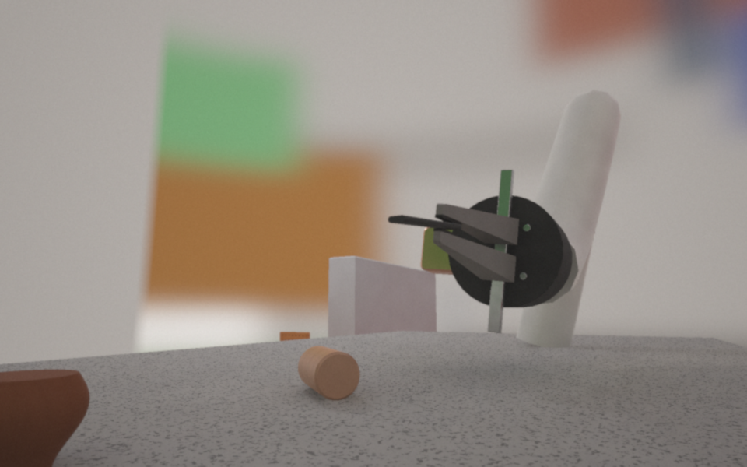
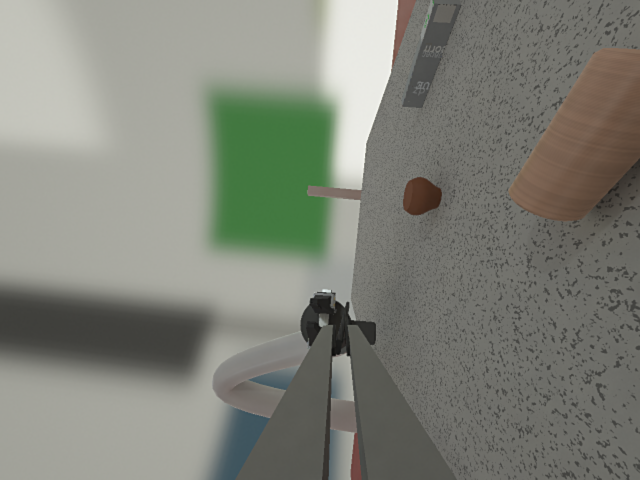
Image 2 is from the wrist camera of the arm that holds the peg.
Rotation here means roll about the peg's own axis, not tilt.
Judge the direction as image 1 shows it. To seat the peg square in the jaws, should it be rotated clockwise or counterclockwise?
Clockwise
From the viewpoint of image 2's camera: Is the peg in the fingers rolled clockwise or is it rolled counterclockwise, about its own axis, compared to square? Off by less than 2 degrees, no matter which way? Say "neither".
Clockwise
